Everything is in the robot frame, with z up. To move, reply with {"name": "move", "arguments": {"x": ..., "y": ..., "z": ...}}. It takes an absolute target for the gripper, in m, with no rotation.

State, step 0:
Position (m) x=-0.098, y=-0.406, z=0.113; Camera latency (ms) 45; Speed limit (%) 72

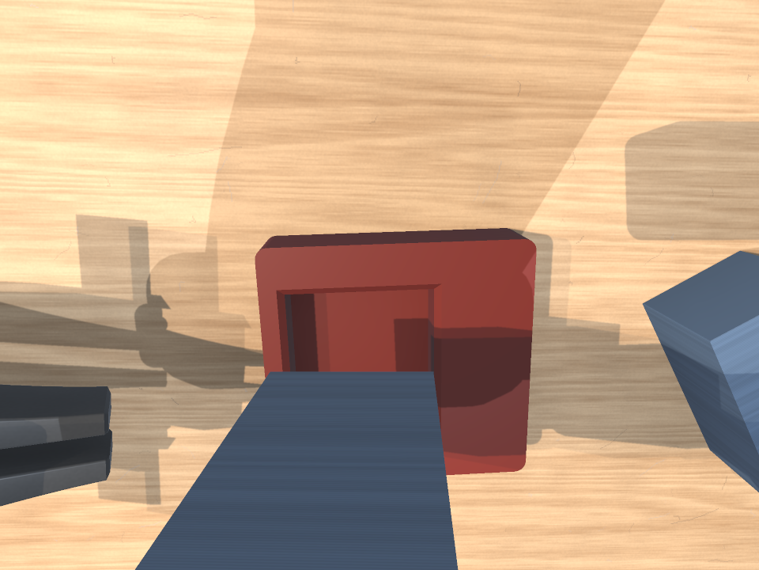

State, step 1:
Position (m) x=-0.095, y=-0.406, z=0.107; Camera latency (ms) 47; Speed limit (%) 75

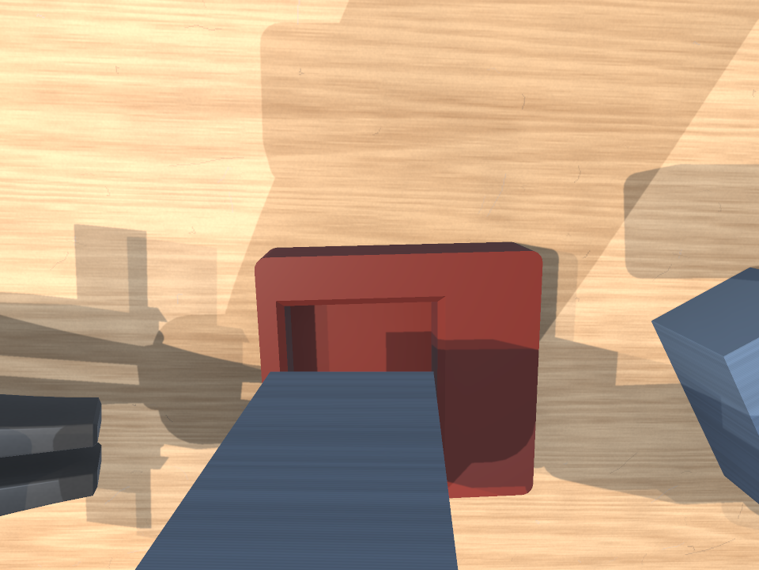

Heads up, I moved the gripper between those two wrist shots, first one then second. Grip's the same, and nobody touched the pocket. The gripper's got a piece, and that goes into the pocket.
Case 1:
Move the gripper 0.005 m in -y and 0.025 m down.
{"name": "move", "arguments": {"x": -0.095, "y": -0.411, "z": 0.082}}
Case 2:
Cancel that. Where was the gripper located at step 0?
x=-0.098, y=-0.406, z=0.113
